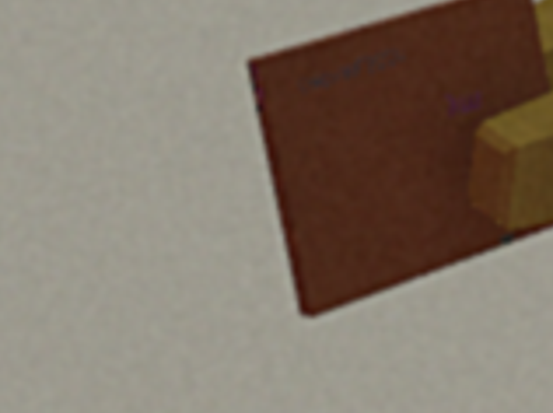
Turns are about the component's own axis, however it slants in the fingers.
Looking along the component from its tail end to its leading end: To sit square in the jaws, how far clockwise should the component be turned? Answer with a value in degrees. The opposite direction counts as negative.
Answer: -26
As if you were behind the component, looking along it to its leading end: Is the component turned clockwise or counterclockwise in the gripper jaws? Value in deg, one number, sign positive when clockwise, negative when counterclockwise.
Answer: +26
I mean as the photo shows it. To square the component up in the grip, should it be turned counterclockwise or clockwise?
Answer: Clockwise
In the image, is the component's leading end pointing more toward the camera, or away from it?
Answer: Toward
